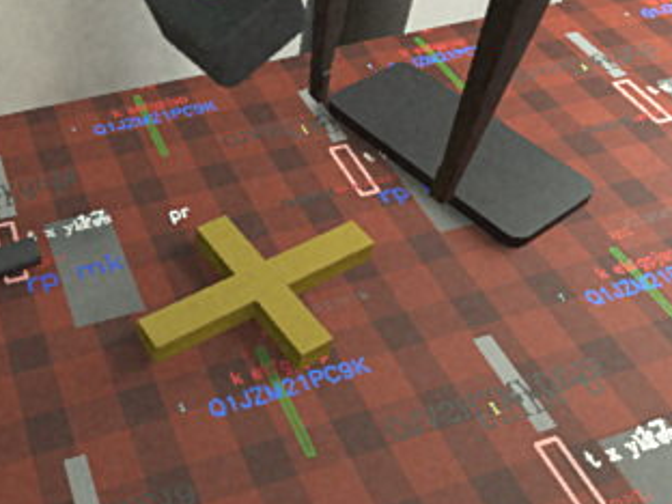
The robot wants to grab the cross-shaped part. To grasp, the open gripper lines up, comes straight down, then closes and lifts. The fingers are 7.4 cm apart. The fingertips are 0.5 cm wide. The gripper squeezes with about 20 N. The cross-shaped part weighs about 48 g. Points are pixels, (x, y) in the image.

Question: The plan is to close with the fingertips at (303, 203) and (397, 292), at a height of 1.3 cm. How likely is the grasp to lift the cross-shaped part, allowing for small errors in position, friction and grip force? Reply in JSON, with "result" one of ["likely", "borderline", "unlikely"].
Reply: {"result": "borderline"}
